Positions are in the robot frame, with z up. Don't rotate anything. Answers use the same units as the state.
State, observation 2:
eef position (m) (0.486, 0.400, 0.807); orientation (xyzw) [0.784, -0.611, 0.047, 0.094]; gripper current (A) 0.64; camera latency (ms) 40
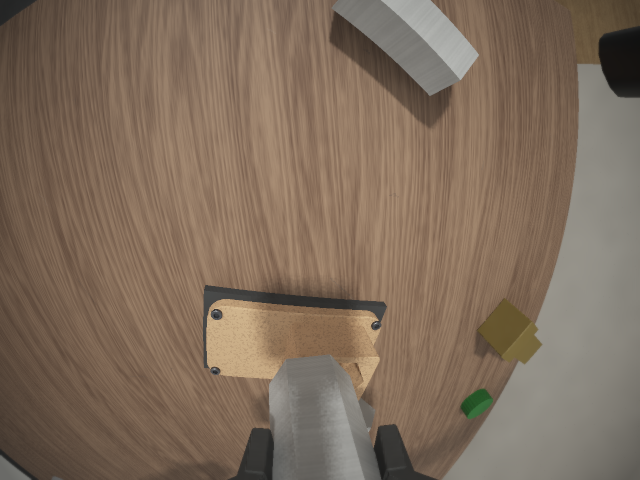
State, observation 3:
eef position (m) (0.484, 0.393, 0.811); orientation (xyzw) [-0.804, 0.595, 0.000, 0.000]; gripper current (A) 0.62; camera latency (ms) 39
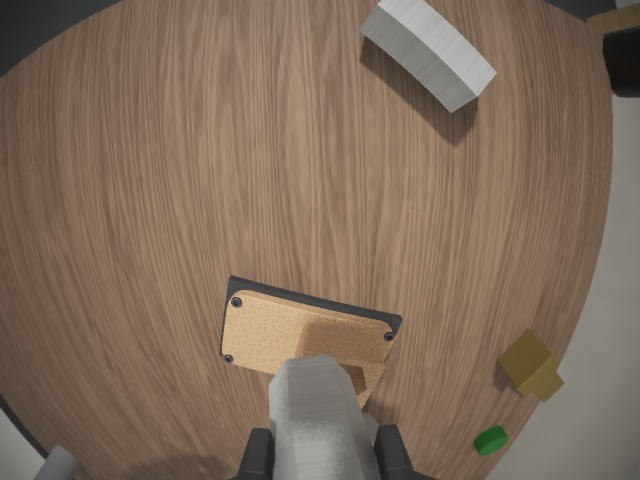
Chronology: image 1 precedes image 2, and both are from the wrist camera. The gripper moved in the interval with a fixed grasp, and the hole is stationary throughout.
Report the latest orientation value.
[-0.804, 0.595, 0.000, 0.000]

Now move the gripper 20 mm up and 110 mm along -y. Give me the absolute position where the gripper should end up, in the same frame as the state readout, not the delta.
(0.484, 0.283, 0.831)

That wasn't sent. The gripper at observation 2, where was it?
(0.486, 0.400, 0.807)
